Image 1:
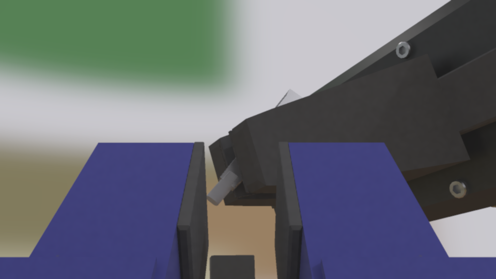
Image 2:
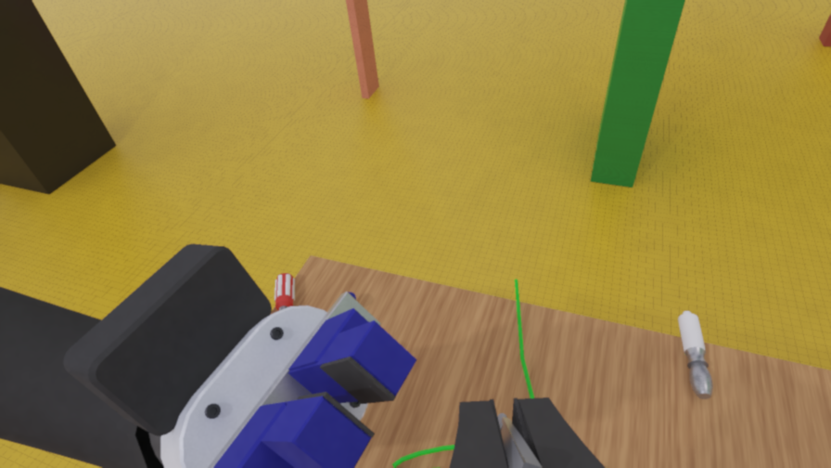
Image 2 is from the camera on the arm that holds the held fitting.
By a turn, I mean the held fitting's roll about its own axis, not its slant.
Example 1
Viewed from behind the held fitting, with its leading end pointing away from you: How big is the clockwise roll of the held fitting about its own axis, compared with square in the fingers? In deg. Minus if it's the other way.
19.2
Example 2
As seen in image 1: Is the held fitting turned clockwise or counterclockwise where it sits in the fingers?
Counterclockwise
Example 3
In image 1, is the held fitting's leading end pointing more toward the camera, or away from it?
Toward
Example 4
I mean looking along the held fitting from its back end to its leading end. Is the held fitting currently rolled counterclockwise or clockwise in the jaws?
Clockwise
